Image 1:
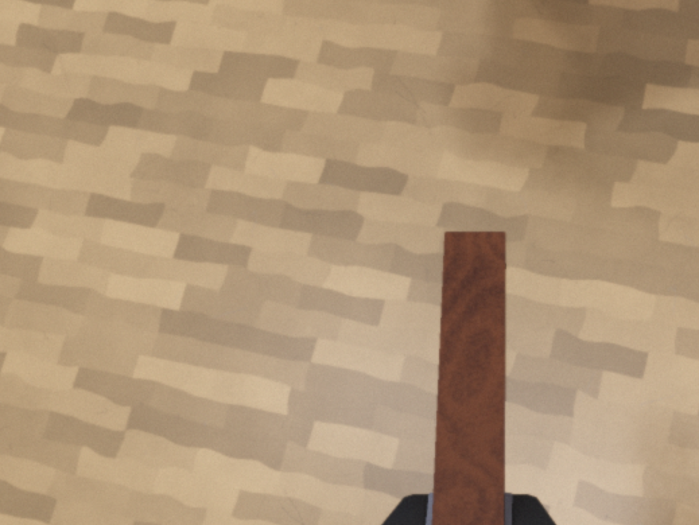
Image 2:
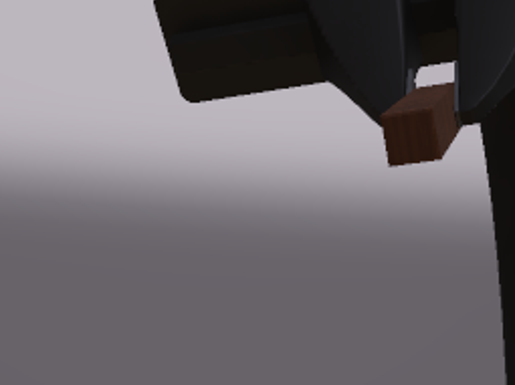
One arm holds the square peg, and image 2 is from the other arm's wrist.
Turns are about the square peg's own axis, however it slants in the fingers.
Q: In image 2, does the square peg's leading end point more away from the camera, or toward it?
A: toward

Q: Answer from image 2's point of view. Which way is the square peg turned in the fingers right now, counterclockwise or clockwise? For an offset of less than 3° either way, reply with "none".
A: none
